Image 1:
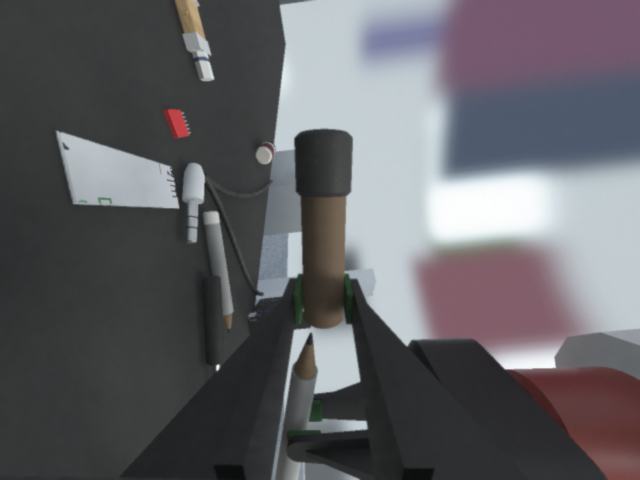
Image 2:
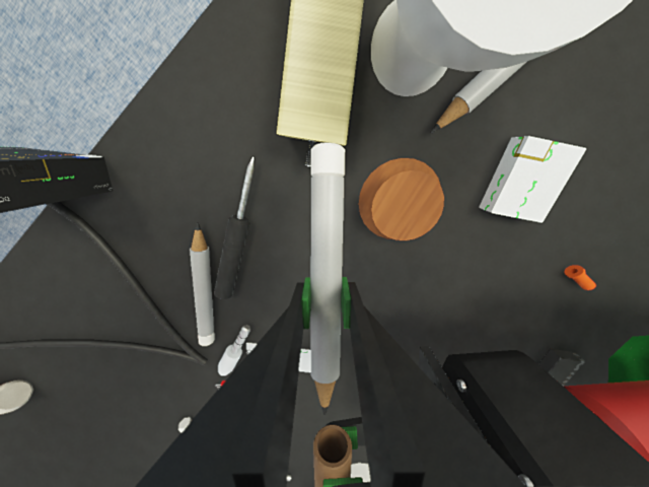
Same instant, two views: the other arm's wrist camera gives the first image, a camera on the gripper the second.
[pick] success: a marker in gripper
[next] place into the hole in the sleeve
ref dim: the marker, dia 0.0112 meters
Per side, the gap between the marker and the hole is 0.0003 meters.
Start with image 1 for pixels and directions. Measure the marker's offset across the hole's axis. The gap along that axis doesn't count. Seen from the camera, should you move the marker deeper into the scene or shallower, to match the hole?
Shallower
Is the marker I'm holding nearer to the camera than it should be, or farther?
It's farther than it should be.
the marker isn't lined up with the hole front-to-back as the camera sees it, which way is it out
back, away from the camera
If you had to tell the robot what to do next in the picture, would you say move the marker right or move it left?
I'd say move it right.
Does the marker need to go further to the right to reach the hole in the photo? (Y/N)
Y
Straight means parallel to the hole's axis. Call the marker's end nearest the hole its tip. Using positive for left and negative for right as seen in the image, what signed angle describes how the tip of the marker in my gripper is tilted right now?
-9°
